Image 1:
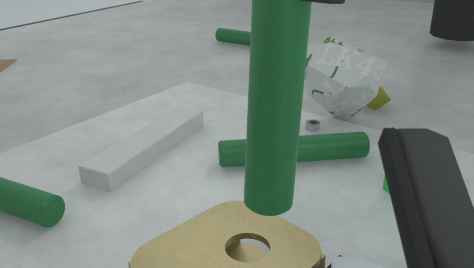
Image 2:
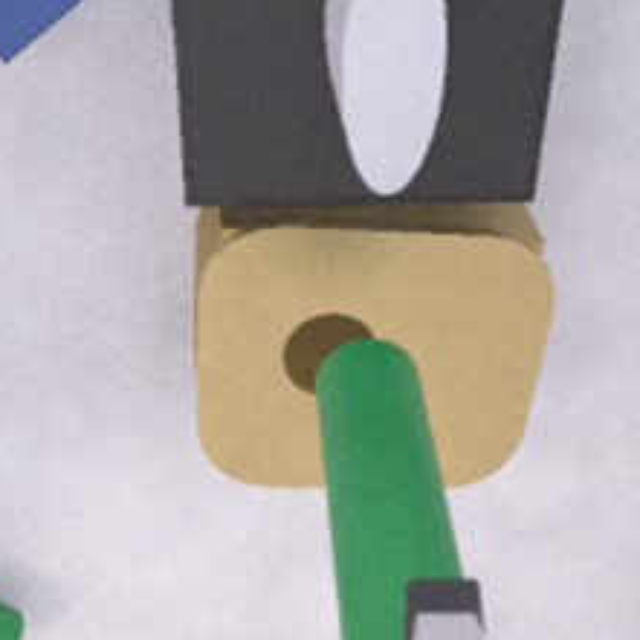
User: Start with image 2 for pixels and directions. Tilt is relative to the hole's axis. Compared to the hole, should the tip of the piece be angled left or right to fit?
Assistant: Left.
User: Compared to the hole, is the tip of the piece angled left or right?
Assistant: Right.
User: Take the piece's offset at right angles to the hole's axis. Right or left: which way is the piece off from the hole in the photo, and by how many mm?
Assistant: Right, 4.9 mm
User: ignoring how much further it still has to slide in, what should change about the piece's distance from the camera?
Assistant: make it farther
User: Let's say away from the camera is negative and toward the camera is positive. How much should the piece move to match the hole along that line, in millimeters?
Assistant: -10.4 mm
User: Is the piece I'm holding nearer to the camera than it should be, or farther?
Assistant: It's nearer than it should be.
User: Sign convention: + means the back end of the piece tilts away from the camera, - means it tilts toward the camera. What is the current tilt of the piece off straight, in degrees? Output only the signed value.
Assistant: -2
